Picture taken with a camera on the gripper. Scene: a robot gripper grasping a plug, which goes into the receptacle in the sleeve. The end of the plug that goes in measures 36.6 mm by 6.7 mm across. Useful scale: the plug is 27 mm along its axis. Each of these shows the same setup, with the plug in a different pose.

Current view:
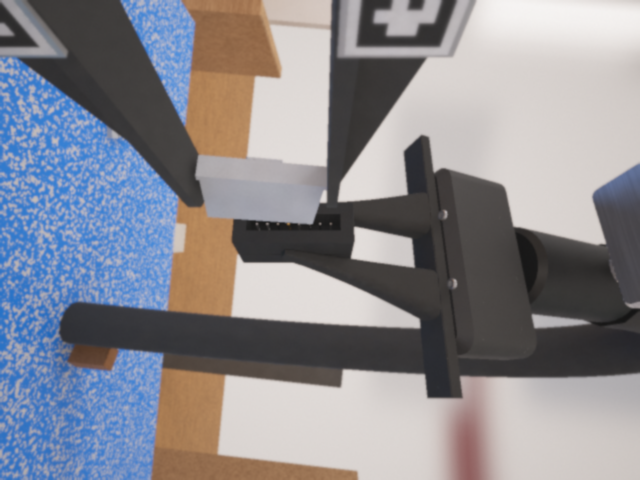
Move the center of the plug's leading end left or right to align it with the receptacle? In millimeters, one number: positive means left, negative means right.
-10.8
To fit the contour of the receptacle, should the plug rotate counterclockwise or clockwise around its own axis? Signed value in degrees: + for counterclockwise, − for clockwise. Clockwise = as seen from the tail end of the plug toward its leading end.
0.0
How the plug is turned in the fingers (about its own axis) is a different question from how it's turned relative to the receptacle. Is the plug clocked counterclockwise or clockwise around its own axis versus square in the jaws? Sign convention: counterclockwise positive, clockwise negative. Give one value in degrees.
0.0
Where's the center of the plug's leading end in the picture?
(261, 212)
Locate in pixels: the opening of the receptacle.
(293, 222)

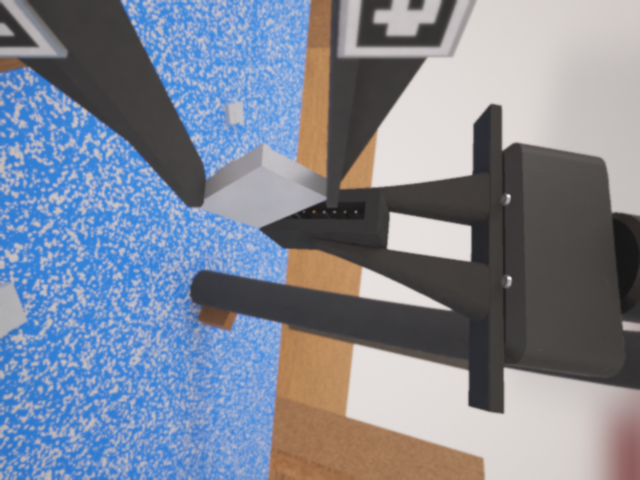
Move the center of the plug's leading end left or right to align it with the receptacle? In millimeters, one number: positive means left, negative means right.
-4.4
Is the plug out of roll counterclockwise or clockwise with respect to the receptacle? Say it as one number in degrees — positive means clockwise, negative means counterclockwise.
-7.8
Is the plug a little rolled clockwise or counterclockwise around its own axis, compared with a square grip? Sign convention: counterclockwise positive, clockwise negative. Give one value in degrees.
-0.7
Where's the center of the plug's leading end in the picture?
(291, 206)
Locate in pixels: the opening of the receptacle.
(317, 210)

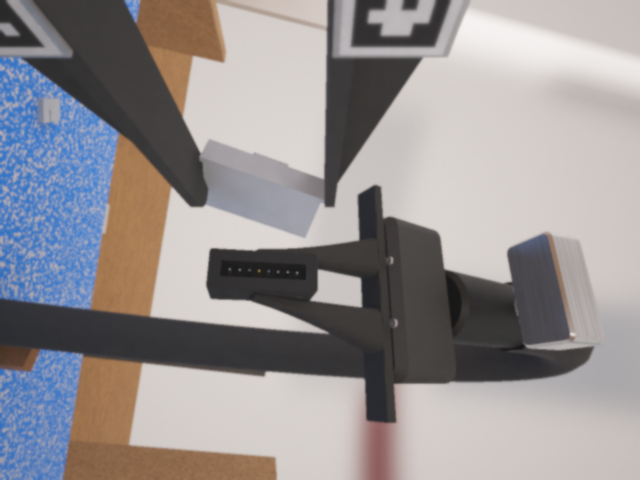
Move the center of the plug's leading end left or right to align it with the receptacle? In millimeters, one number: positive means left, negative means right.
-5.3
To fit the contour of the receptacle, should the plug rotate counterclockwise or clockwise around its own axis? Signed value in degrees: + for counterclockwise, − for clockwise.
15.8
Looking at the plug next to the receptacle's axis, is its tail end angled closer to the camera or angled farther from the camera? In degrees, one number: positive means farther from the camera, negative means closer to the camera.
5.8
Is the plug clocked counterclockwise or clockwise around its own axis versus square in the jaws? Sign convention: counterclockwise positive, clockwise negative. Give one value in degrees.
-14.5
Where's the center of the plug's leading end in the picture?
(258, 214)
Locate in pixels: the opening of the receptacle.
(264, 270)

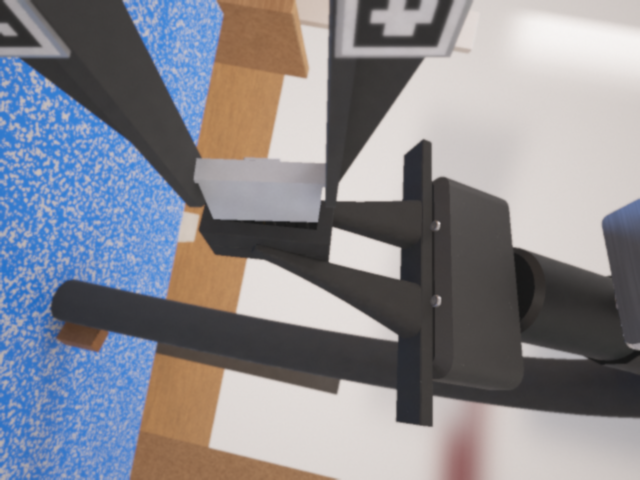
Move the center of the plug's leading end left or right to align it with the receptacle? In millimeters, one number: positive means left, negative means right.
0.1
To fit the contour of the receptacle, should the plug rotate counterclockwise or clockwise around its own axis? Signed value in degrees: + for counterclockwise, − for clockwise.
-6.2
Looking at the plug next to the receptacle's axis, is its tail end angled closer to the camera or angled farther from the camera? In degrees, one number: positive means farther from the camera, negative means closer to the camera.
-1.3
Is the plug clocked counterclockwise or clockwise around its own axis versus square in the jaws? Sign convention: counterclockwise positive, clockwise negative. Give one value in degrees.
0.0
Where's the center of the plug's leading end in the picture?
(266, 212)
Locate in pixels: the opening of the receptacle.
(267, 216)

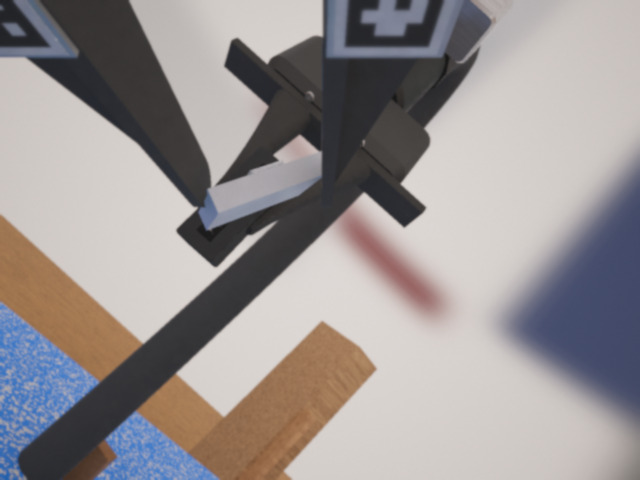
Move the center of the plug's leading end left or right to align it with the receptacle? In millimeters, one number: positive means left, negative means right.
5.3
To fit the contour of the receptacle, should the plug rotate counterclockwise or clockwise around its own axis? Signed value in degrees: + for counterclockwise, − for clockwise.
23.0
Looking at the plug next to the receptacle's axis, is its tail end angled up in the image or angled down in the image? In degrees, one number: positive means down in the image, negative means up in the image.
-0.8
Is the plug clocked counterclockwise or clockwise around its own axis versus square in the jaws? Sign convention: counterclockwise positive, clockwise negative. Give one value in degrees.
26.5
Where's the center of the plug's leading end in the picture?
(251, 203)
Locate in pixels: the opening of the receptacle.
(237, 201)

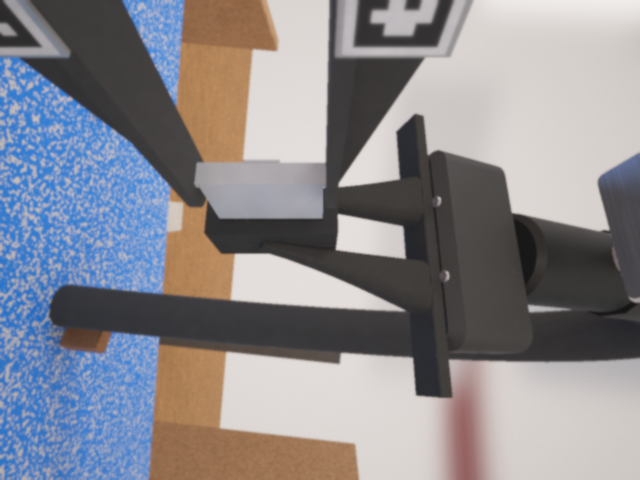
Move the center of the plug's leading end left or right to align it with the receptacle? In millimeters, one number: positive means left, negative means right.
0.0
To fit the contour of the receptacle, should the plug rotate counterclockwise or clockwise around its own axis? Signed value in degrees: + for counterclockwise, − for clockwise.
0.0
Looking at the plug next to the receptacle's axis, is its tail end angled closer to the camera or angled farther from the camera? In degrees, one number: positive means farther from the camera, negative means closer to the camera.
0.0
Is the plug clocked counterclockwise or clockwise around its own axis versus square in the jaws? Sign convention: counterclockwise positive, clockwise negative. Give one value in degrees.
0.0
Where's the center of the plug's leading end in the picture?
(271, 210)
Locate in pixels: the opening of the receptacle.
(272, 211)

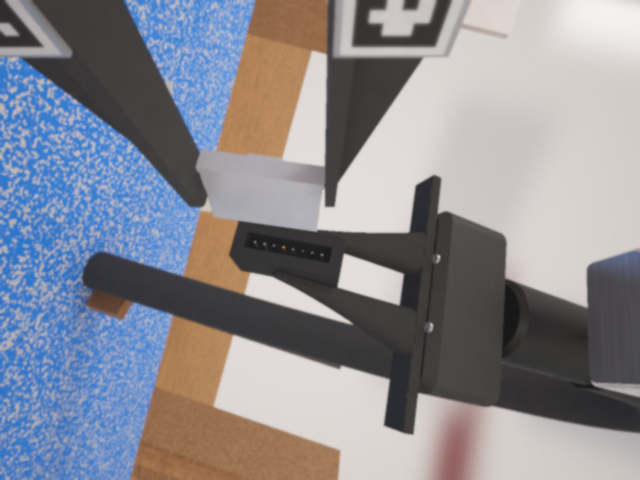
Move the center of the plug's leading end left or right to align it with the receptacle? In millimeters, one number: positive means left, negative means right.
-4.4
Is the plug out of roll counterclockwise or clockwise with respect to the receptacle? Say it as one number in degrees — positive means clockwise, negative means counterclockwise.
-3.6
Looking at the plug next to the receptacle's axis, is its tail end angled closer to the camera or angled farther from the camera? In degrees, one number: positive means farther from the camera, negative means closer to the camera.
8.8
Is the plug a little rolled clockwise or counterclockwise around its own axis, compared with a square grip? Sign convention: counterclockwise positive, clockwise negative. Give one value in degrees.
-7.3
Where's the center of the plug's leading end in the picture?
(267, 216)
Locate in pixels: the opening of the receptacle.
(288, 247)

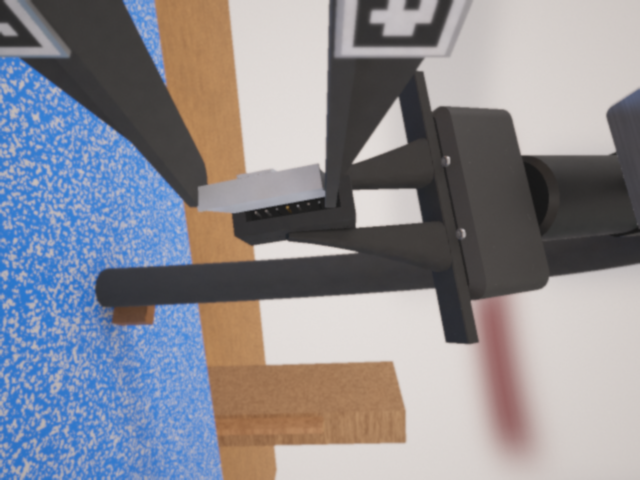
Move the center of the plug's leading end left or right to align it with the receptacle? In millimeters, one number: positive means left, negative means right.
-2.6
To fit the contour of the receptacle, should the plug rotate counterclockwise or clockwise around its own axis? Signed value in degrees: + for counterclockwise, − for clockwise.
-0.1
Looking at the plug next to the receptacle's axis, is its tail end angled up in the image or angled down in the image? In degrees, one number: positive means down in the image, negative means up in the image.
10.9
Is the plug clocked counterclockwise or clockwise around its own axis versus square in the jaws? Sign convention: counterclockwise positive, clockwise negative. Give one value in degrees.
9.6
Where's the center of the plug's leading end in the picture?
(280, 195)
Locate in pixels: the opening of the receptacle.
(292, 205)
